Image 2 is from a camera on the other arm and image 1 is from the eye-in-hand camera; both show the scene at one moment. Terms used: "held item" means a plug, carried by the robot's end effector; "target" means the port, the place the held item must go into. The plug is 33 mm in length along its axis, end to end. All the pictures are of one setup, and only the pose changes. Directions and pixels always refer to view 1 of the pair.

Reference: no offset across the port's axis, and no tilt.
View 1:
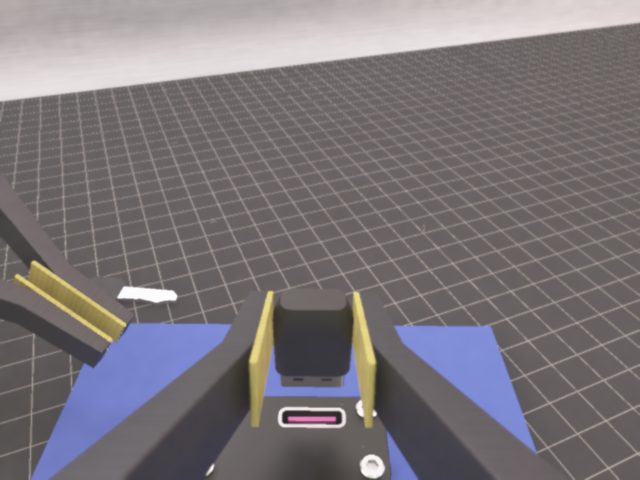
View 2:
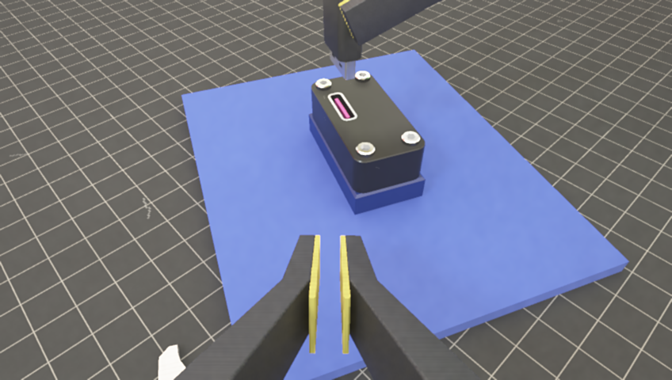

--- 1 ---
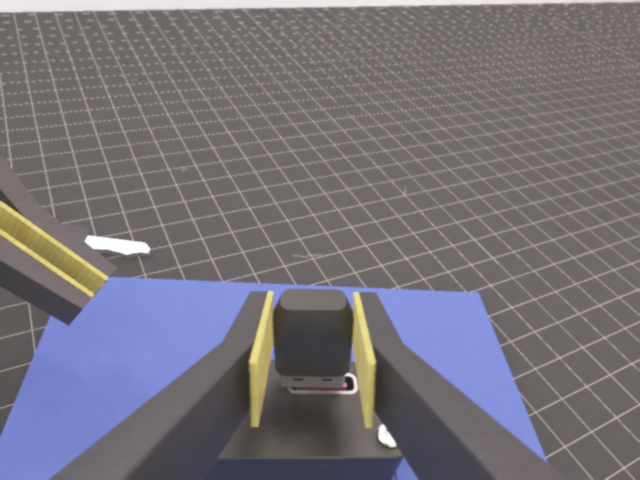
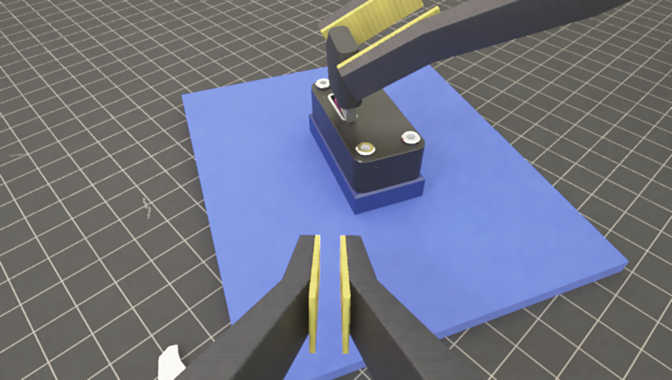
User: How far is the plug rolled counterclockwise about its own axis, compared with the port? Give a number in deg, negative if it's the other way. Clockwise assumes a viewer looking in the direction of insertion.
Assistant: -4
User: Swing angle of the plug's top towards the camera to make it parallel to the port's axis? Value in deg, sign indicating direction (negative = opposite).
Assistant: 3
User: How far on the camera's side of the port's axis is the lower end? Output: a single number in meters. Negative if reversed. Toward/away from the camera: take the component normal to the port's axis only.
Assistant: 0.001
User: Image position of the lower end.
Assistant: (312, 381)
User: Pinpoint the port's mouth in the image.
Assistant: (322, 383)

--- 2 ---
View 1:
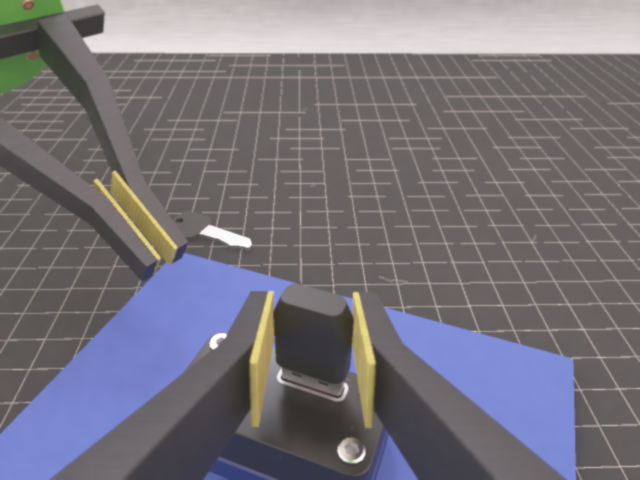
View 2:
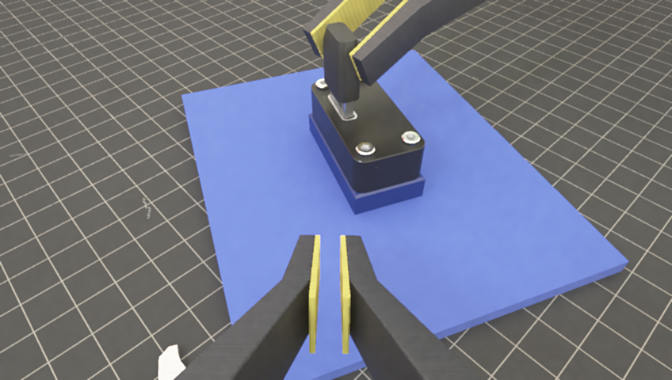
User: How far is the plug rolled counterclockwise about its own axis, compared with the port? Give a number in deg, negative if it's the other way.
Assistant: 0
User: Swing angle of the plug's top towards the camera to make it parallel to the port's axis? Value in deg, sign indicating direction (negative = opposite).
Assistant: 0
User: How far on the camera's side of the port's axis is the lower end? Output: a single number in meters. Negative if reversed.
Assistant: 0.000
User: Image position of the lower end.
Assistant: (312, 381)
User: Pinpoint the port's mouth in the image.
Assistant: (312, 382)

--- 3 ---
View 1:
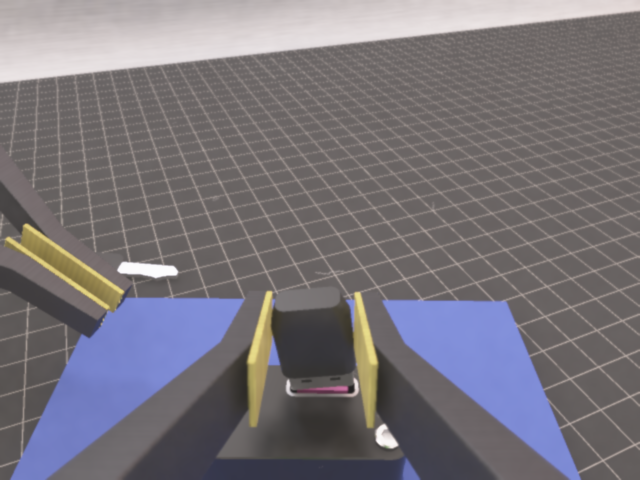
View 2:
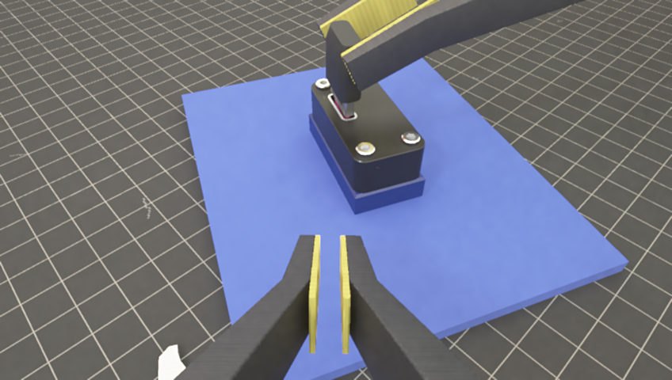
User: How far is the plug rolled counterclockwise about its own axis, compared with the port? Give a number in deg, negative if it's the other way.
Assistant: 0
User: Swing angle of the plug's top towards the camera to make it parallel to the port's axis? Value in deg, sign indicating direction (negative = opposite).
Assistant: 1
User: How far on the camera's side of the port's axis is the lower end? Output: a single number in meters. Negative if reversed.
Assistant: 0.000
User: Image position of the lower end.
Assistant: (322, 381)
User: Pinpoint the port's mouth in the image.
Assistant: (322, 386)

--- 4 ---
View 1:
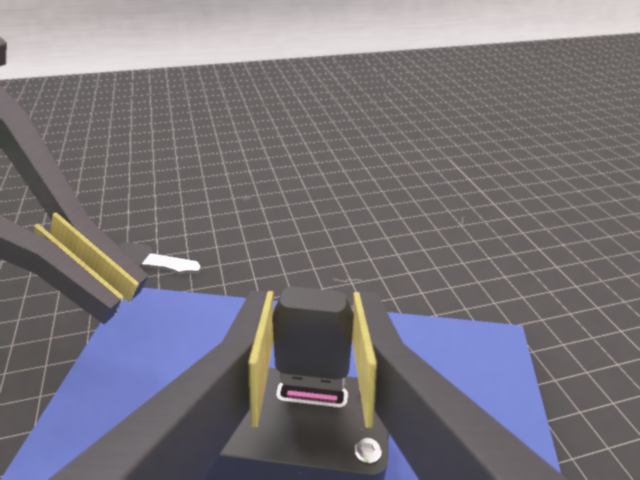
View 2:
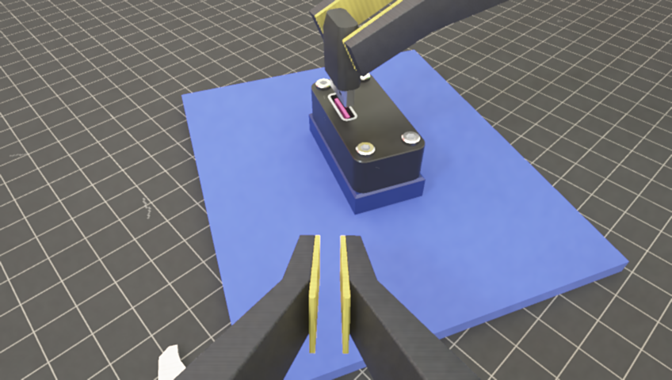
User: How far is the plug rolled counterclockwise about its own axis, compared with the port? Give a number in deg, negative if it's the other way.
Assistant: 0
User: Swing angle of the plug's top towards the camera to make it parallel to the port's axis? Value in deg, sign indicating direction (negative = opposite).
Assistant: 0
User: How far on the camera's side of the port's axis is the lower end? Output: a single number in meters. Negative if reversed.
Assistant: 0.000
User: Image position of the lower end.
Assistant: (312, 381)
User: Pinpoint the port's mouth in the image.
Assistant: (312, 393)
